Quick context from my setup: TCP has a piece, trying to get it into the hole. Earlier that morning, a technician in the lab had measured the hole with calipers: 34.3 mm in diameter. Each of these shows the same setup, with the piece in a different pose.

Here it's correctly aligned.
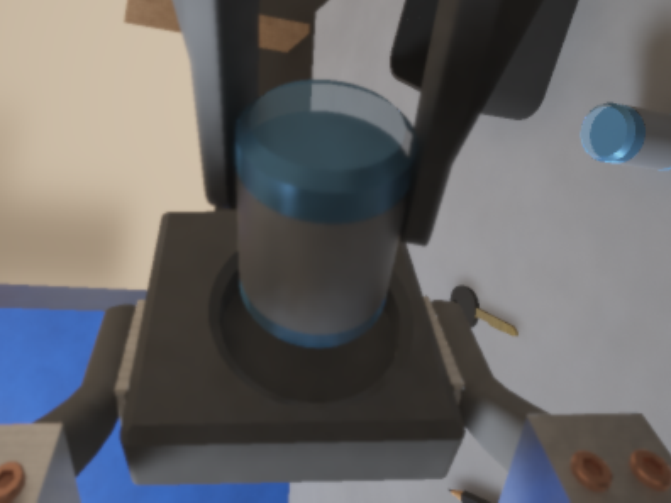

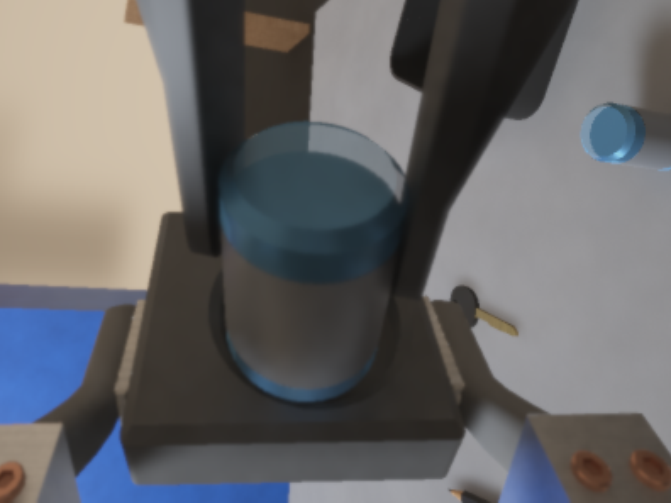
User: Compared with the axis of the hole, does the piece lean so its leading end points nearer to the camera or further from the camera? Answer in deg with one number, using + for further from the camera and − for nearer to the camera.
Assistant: 0
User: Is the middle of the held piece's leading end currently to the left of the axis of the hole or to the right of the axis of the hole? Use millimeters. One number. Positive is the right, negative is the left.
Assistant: -1.2
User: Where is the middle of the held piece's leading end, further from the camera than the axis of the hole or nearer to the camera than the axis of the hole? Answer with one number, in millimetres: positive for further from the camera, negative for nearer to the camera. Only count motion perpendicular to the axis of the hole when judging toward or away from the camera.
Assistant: -6.8
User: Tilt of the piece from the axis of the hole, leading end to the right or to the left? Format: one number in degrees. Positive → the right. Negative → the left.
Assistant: 0
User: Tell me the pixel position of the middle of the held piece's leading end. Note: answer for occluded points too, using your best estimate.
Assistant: [301, 331]
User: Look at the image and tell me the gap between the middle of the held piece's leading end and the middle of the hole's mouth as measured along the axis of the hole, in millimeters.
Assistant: 1.5 mm

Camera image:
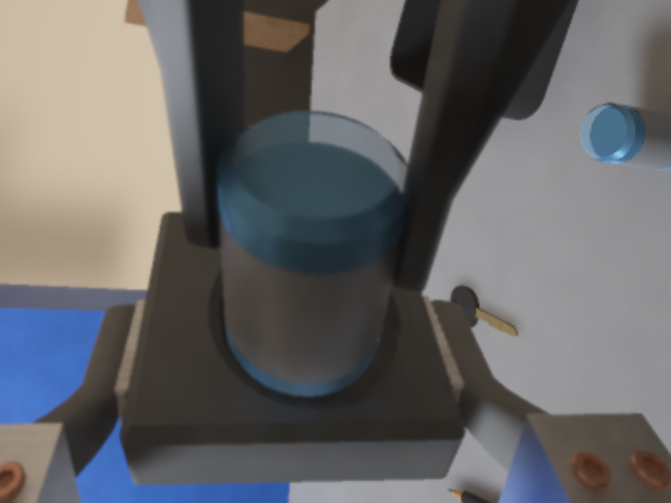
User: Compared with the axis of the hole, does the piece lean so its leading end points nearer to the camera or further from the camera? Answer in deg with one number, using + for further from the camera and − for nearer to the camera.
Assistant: 0
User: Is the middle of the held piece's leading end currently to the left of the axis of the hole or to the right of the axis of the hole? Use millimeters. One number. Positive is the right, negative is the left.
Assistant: -1.2
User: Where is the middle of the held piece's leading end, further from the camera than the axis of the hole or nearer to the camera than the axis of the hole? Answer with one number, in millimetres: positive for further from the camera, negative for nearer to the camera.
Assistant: -7.1
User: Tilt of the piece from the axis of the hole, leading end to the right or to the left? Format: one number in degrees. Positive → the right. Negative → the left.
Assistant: 0
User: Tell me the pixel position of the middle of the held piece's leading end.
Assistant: [301, 325]
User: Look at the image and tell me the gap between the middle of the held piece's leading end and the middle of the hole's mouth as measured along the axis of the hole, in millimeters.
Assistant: 3.8 mm

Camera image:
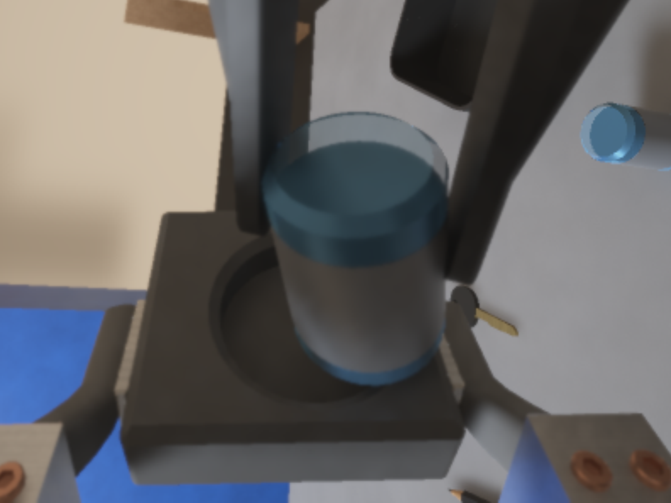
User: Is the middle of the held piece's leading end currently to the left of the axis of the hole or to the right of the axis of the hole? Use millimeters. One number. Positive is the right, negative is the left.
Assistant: 10.6
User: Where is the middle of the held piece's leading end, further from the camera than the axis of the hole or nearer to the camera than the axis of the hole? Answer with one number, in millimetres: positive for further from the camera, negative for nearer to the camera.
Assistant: -1.8
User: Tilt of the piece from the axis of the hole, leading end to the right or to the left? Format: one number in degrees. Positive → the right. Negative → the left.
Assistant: 10
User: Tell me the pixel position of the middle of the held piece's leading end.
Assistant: [367, 317]
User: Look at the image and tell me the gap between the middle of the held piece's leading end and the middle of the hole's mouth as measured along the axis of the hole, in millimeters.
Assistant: 2.1 mm
